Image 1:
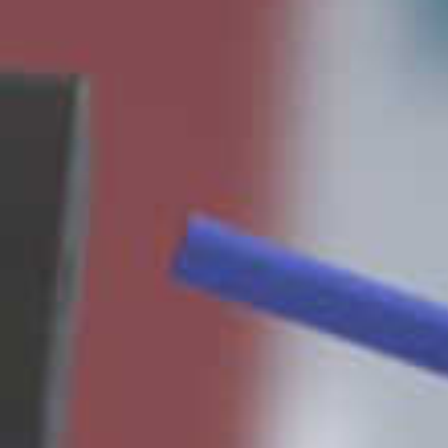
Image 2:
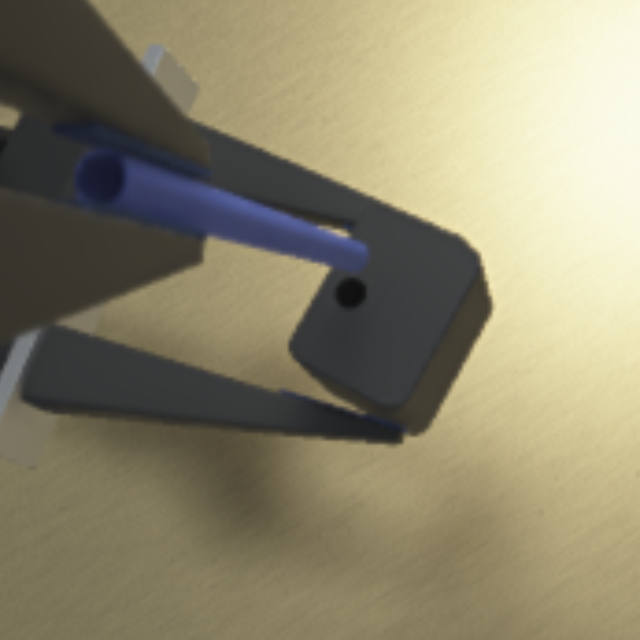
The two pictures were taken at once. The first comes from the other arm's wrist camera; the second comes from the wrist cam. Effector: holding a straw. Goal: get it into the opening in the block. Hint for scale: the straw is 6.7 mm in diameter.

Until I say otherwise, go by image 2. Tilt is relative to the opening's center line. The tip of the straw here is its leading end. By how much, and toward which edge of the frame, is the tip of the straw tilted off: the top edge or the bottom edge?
15° toward the top edge
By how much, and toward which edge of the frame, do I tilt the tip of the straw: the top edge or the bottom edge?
15° toward the bottom edge
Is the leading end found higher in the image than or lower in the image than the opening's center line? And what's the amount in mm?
higher, 4.8 mm
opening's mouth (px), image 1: (67, 289)
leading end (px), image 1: (179, 245)
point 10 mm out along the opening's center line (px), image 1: (165, 297)
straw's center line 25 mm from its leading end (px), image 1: (413, 330)
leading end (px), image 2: (353, 256)
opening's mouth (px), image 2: (350, 293)
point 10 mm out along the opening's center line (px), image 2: (341, 279)
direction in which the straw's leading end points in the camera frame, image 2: [0.26, 0.04, 0.96]
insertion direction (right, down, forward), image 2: [0.23, 0.29, 0.93]
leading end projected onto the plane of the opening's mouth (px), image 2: (362, 271)
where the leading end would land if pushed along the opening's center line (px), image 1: (73, 236)
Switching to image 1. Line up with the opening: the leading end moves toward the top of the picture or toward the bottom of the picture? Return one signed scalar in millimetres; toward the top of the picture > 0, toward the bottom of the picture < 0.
-5.4
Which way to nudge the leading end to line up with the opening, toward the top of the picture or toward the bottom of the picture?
down
